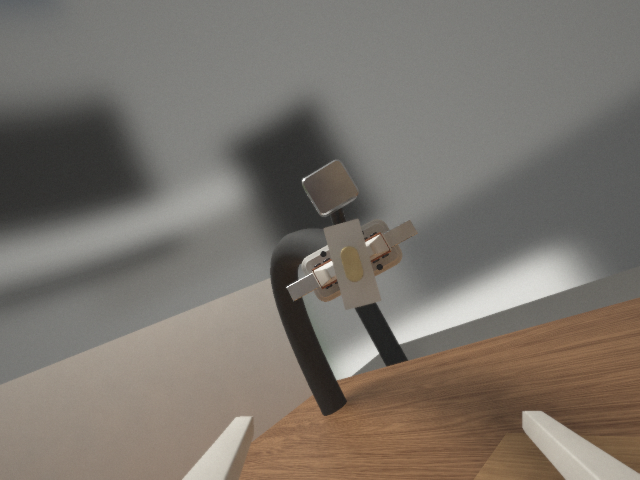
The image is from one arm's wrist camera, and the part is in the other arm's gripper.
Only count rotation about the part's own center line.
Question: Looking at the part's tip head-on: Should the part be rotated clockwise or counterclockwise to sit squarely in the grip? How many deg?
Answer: counterclockwise, 13.6°
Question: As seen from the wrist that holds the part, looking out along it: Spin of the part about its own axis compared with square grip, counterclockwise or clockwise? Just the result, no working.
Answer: counterclockwise
